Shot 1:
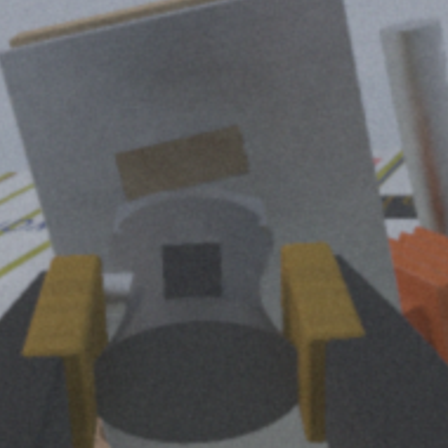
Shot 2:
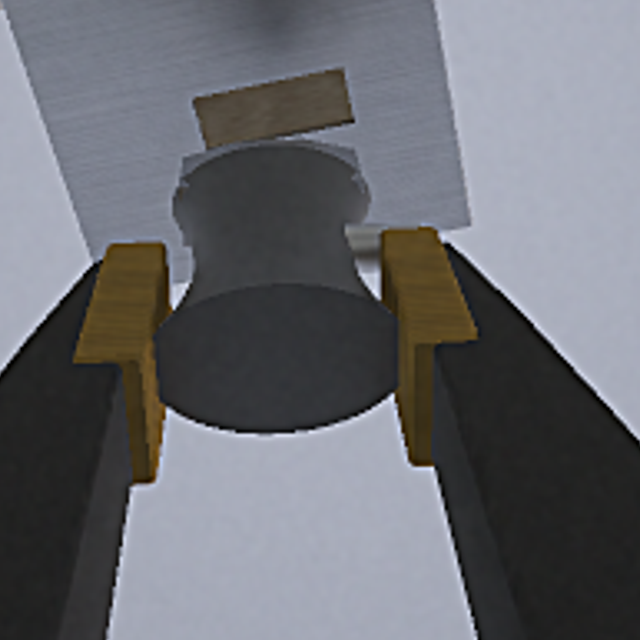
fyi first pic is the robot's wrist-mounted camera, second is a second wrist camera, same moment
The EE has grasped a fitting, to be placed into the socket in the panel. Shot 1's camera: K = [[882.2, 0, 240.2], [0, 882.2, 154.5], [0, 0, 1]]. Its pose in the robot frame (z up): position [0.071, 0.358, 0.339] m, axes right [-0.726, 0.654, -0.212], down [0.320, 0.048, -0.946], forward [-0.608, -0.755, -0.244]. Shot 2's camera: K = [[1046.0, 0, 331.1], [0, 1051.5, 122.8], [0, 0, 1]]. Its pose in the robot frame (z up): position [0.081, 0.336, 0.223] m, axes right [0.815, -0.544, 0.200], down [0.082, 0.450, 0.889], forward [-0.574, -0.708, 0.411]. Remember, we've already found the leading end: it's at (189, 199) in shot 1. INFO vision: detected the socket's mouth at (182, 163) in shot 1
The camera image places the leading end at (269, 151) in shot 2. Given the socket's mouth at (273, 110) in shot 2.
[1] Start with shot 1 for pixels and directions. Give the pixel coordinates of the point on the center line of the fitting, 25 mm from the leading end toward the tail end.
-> (191, 256)
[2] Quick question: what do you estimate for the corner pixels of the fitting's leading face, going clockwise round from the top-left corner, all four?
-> (161, 191), (216, 188), (217, 206), (162, 209)
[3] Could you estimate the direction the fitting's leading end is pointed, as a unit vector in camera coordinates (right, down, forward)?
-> [-0.07, -0.32, 0.94]
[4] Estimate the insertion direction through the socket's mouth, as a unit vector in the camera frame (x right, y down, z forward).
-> [-0.10, -0.23, 0.97]
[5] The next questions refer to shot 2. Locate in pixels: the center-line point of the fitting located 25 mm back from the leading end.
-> (272, 215)
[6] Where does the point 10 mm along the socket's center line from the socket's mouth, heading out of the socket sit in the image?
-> (273, 135)
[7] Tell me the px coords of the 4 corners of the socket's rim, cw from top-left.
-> (191, 98), (342, 67), (354, 123), (206, 153)
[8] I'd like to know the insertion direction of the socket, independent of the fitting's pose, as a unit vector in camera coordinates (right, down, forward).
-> [-0.04, -0.41, 0.91]
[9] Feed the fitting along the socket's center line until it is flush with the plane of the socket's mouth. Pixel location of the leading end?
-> (271, 100)
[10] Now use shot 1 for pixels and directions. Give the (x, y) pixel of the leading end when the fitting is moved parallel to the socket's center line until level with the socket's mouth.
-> (185, 172)
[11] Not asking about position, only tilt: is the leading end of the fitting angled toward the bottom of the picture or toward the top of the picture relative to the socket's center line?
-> Up
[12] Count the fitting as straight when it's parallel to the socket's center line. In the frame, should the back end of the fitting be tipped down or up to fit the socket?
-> up
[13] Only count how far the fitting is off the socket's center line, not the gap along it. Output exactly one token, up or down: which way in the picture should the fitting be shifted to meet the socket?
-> up
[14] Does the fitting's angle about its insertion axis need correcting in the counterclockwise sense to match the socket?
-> Yes.
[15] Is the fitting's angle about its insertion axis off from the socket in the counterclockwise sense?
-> No.
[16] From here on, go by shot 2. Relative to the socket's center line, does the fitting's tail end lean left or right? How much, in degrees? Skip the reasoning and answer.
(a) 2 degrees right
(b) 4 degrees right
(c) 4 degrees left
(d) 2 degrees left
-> a
